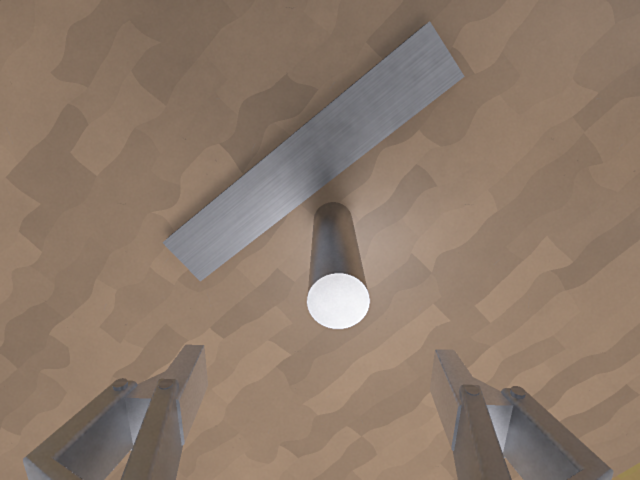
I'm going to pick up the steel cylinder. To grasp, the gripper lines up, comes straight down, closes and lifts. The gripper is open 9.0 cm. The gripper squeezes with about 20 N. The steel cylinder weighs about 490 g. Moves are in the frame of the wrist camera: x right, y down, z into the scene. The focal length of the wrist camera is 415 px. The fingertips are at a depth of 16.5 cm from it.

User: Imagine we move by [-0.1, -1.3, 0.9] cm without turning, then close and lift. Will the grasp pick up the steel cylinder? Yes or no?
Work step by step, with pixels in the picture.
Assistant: Open fingertips: [210, 328] and [424, 332]
Their height above the table: 12.1 cm
Way in: clear.
Between the pads: nothing. They close 0.6 cm short of it.
Answer: No
